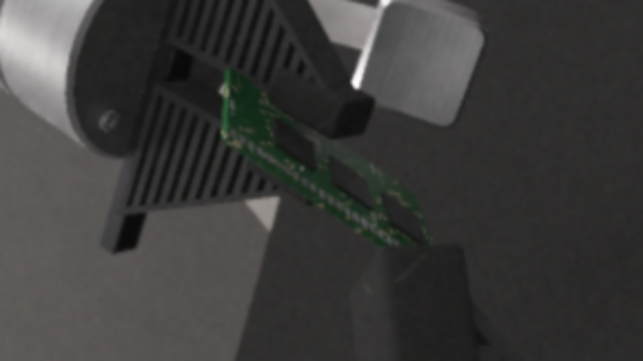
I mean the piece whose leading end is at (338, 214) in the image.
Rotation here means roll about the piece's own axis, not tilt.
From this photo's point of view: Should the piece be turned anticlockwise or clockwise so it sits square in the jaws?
Anticlockwise
